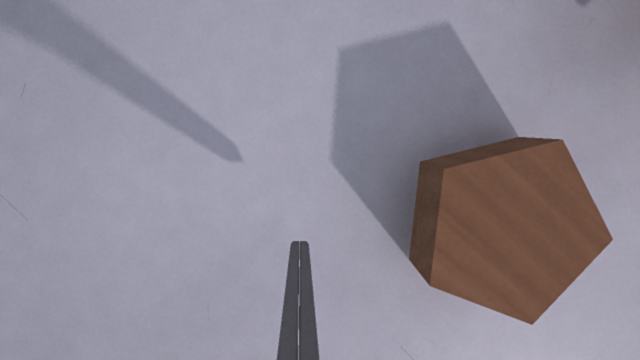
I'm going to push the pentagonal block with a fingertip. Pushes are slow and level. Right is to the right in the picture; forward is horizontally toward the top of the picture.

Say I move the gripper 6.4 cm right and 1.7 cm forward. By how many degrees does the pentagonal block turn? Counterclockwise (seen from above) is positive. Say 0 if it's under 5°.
-14
